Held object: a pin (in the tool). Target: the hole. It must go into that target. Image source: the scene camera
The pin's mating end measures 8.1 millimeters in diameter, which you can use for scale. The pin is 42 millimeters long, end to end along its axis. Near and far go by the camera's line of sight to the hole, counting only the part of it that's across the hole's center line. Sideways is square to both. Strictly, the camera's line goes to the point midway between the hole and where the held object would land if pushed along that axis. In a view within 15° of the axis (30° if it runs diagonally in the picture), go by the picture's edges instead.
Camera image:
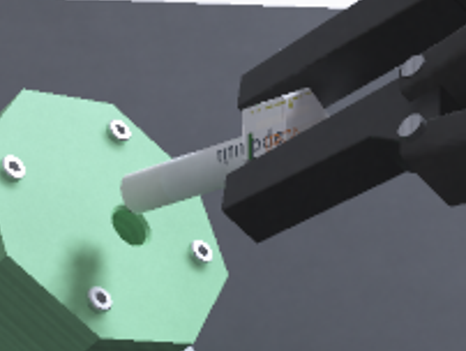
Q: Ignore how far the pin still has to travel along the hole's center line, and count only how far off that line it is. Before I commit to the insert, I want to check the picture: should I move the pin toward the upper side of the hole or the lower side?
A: Move it toward the lower side in the picture.
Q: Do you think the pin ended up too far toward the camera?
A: Yes
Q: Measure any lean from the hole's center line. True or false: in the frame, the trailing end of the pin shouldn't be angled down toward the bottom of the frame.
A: True
